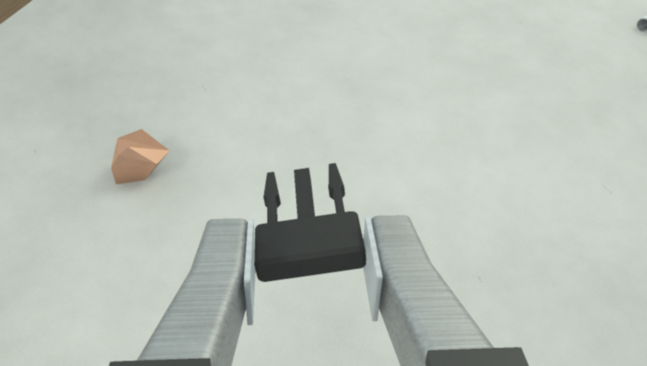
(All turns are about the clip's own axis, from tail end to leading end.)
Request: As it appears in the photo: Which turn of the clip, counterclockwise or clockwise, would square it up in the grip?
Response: Clockwise
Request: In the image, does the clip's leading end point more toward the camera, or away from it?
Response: Away
